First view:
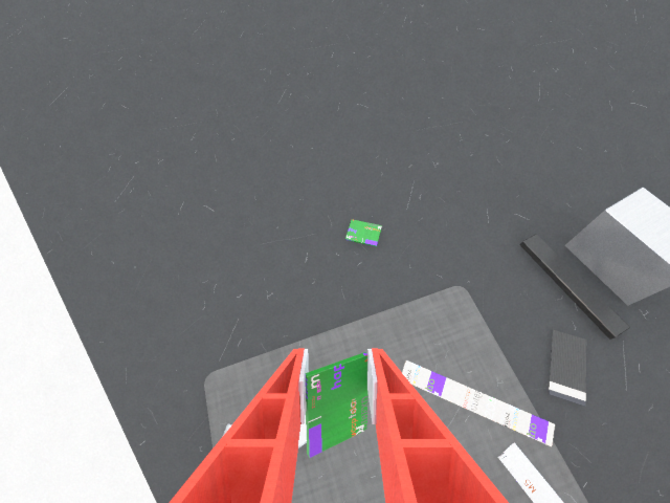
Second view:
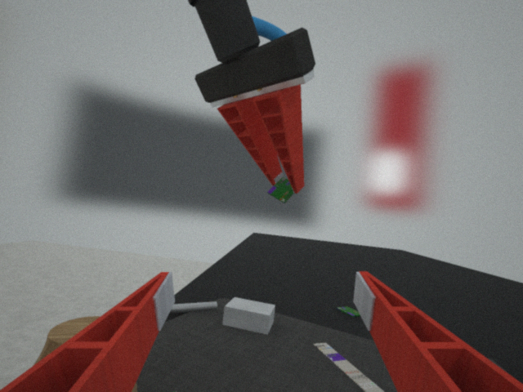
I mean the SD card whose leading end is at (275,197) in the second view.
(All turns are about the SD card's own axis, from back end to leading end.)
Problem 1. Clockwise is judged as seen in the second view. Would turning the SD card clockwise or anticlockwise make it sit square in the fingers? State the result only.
Anticlockwise
